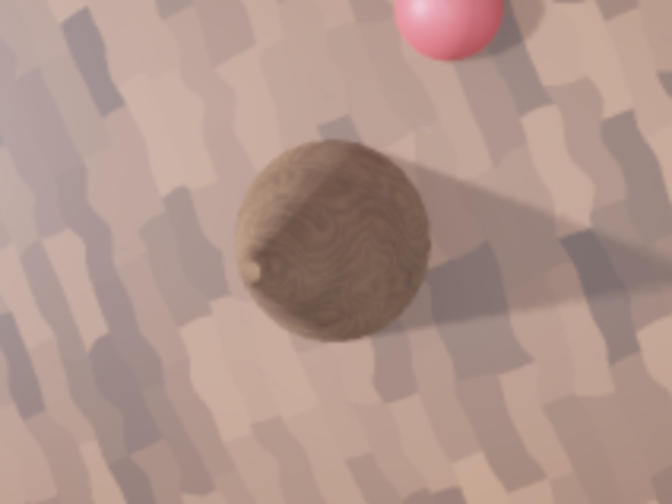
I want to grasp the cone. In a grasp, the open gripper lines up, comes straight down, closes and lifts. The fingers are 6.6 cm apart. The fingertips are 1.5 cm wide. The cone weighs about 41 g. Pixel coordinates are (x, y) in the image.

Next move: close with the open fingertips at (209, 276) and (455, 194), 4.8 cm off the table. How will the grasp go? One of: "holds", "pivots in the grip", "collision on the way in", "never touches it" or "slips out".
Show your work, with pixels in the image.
Way in: clear.
The fingers overlap it by 2.1 cm from their tips.
Width at the pads: 2.1 cm
Once gripped, the pads press on it about 20° from head-on.
Weight: about 41 g
Center of mass: (311, 248), 0.2 cm horizontally from the middle of where it's gripped
The pads can hold that.
Answer: holds
